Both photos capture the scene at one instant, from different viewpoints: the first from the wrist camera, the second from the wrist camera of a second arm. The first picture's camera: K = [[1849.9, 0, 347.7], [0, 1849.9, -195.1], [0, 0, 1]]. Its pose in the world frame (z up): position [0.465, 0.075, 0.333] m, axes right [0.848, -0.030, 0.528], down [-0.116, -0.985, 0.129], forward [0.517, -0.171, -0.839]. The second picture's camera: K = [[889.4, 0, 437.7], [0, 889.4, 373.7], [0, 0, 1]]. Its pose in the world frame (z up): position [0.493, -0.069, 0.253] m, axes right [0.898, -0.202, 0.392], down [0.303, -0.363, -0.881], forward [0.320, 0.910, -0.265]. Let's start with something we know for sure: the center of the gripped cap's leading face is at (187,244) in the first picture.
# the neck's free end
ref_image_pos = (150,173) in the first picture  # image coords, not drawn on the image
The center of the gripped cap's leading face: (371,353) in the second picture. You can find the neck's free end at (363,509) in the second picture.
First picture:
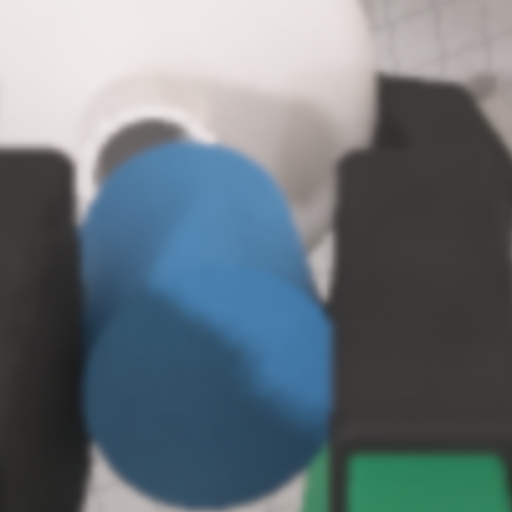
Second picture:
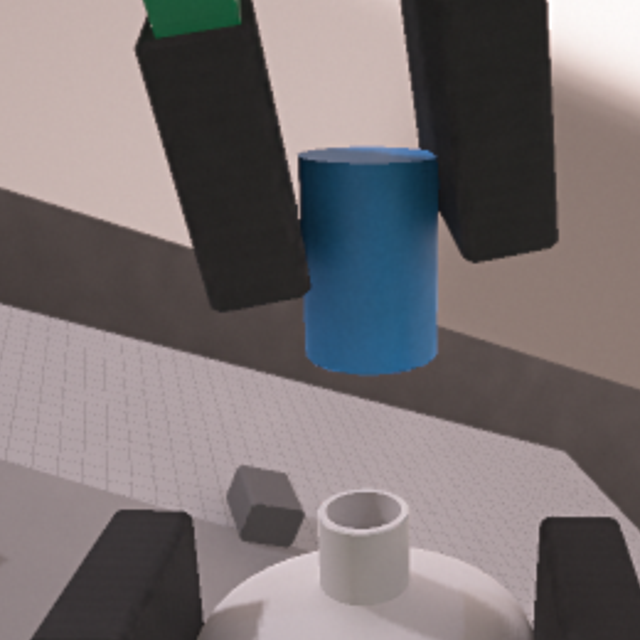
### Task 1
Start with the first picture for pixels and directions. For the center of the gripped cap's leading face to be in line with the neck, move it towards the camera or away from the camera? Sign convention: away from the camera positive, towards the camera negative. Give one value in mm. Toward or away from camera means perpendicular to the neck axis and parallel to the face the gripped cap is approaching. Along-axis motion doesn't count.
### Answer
1.3

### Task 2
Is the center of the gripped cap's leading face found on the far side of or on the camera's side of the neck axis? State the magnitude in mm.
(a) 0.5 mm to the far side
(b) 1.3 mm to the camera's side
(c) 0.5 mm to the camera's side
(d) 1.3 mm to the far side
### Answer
b

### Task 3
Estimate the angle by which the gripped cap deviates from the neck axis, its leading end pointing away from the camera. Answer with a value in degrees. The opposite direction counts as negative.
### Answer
0

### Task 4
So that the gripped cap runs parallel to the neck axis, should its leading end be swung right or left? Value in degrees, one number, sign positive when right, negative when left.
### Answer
0
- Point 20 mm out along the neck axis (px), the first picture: (166,272)
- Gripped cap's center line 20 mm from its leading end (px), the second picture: (368,173)
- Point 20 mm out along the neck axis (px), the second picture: (360,350)
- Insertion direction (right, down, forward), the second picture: [-0.01, 0.94, 0.35]
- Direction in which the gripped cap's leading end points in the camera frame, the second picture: [-0.01, 0.94, 0.35]
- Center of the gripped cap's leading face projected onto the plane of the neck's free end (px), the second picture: (374,502)
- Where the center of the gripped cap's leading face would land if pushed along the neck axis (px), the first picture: (169,153)

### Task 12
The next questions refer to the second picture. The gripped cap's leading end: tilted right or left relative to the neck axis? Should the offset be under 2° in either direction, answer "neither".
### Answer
neither

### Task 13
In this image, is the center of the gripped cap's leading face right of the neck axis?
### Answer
Yes

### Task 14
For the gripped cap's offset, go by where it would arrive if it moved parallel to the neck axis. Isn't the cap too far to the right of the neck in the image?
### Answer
Yes

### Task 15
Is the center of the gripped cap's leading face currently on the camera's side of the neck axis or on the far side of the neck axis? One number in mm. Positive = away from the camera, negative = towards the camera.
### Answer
1.7

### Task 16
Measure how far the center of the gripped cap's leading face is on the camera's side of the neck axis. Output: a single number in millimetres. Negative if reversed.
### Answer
-1.7
